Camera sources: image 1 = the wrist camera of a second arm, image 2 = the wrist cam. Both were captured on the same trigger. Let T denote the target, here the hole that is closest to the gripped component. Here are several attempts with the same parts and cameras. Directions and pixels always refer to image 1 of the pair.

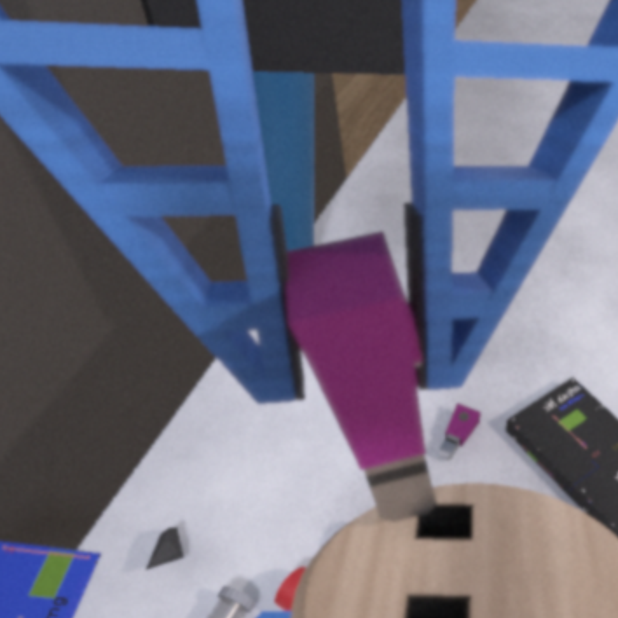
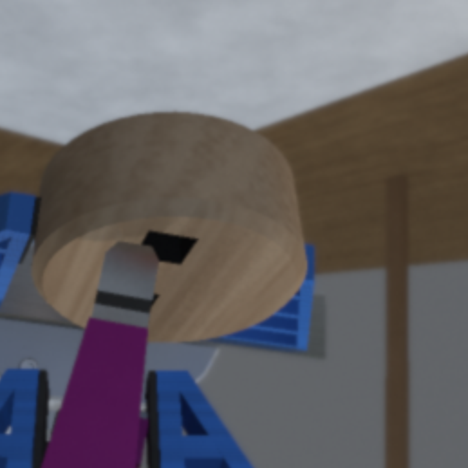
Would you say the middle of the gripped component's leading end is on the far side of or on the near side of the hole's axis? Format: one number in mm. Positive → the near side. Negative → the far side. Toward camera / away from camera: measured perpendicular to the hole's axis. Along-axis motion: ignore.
-1.6

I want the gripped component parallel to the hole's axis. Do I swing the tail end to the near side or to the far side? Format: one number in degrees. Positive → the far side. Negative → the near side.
8

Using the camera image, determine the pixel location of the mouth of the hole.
(445, 521)

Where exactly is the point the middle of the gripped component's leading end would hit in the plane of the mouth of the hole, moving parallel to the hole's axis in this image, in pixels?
(408, 516)

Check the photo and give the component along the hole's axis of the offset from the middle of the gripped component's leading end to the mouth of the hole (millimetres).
2.3 mm

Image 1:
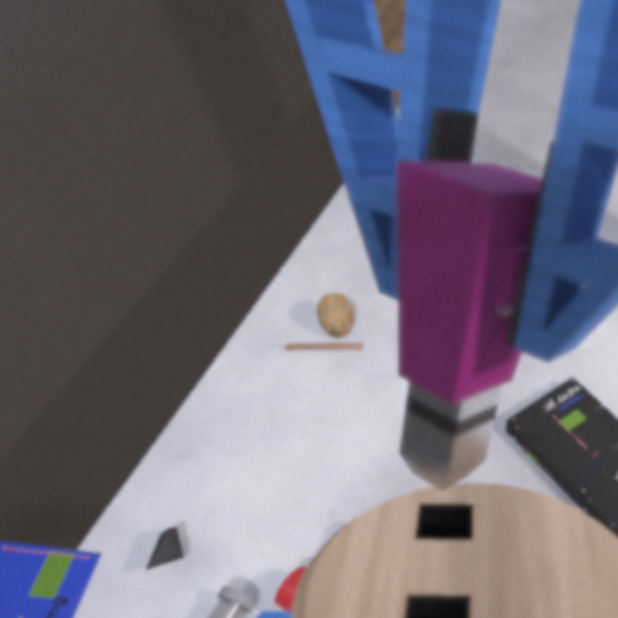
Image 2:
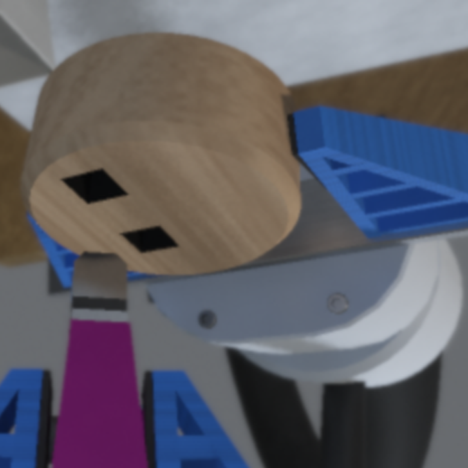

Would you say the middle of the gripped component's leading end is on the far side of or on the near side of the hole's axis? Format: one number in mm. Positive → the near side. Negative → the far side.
4.5

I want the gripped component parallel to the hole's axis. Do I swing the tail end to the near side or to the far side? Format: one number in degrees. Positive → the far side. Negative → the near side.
-3

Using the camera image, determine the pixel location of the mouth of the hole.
(445, 521)

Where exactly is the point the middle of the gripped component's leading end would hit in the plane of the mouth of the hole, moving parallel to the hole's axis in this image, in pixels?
(441, 540)

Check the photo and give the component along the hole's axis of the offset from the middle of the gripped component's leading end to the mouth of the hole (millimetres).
12.3 mm
